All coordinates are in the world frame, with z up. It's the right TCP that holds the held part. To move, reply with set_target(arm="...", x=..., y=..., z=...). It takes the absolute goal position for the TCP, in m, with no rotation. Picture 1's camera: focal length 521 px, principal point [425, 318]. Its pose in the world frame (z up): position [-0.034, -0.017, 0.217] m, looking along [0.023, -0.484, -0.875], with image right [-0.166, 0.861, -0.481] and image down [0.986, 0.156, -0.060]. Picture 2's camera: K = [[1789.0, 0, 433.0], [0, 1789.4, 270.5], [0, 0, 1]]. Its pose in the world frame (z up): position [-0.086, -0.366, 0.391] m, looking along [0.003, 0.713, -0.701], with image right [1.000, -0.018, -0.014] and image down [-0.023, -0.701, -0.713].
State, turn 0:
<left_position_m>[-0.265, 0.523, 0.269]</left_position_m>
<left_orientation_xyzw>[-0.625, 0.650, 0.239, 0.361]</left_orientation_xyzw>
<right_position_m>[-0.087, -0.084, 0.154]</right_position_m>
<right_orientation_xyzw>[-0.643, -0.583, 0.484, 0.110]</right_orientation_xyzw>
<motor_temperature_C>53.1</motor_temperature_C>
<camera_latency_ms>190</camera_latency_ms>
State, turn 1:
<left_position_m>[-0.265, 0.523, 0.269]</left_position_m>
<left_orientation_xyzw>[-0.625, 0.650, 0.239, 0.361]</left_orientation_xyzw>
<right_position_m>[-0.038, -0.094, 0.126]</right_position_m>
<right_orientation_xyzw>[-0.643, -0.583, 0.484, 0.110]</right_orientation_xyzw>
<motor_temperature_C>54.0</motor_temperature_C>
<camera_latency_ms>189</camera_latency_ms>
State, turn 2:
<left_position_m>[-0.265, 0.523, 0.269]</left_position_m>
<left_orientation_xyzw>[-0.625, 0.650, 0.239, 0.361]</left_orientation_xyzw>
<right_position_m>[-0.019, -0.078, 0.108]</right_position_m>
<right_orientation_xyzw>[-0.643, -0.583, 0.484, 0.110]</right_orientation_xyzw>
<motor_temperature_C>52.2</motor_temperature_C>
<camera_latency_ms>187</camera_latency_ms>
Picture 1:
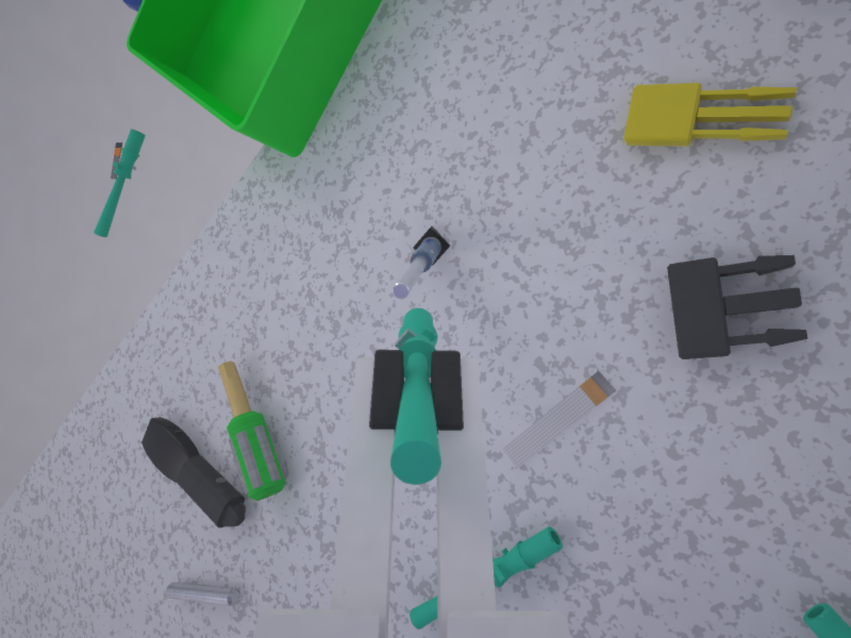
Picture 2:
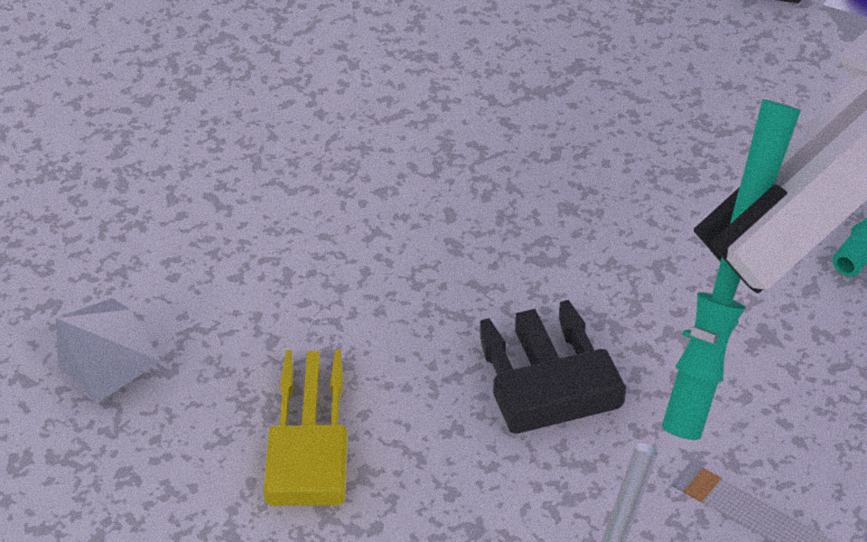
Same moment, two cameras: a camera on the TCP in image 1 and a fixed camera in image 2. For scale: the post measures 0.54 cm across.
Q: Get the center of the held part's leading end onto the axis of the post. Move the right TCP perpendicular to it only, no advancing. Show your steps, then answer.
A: Now at [-0.019, -0.078, 0.108]
Move by [-0.008, -0.006, 0.005]
x: -0.019 - 0.008 = -0.027
y: -0.078 - 0.006 = -0.084
z: 0.108 + 0.005 = 0.113
Final answer: set_target(arm="right", x=-0.027, y=-0.084, z=0.113)

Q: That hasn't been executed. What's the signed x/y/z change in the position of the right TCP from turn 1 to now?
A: [0.019, 0.016, -0.018]
